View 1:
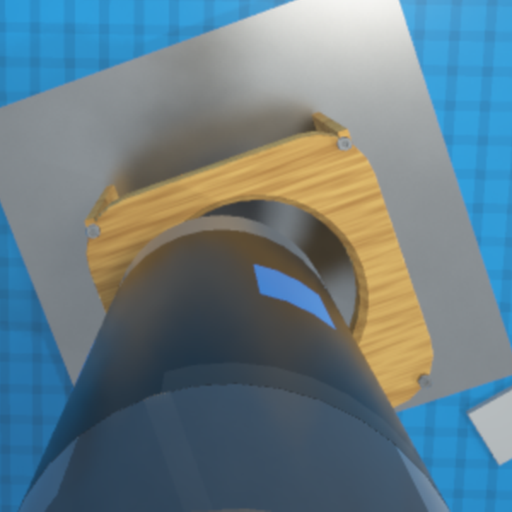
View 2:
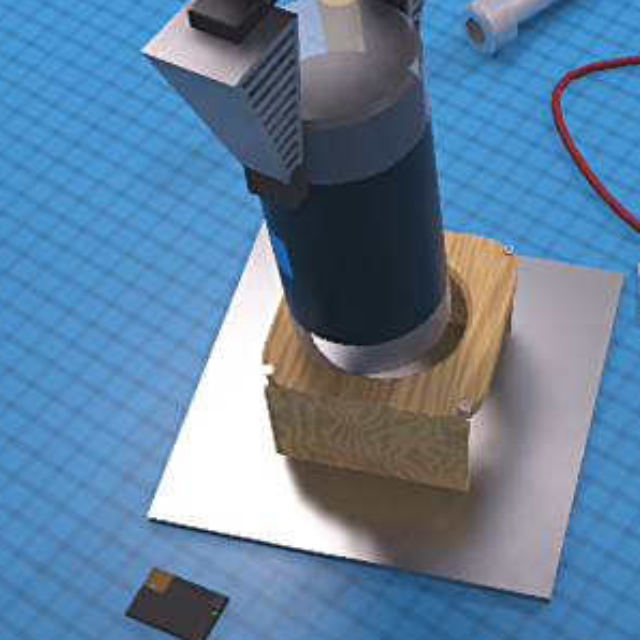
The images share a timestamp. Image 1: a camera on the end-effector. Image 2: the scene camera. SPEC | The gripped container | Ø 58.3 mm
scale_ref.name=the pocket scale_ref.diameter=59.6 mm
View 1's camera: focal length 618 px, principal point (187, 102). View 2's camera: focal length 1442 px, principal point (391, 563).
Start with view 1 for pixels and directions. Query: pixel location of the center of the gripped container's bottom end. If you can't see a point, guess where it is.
(221, 320)
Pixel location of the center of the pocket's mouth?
(257, 302)
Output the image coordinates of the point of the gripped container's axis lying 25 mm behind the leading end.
(222, 362)
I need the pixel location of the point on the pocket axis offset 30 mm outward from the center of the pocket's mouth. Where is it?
(269, 356)
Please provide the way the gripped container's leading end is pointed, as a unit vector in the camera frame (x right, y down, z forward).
[0.04, -0.04, 1.00]
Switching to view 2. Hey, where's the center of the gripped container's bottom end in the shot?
(371, 313)
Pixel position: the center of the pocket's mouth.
(388, 311)
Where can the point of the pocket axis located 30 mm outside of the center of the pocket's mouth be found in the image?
(384, 256)
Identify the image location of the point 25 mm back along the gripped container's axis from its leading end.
(363, 266)
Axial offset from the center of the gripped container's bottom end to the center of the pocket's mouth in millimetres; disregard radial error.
10.0 mm
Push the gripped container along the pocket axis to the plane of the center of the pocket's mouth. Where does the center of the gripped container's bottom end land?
(373, 331)
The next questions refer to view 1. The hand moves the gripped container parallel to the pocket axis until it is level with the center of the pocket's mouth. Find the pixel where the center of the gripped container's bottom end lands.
(219, 304)
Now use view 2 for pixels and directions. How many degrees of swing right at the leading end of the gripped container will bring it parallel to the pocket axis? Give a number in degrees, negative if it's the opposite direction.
-3.7
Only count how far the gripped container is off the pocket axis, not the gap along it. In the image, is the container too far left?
Yes
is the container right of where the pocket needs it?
no
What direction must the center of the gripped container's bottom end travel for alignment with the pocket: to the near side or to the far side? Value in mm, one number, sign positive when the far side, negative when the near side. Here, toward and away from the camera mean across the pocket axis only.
8.9
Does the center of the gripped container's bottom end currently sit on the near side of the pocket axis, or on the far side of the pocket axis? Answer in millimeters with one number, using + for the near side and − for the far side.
8.9
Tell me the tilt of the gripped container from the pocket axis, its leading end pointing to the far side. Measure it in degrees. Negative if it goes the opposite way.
-1.5
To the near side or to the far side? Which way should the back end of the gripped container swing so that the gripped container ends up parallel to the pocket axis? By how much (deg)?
Near side, 1.5°
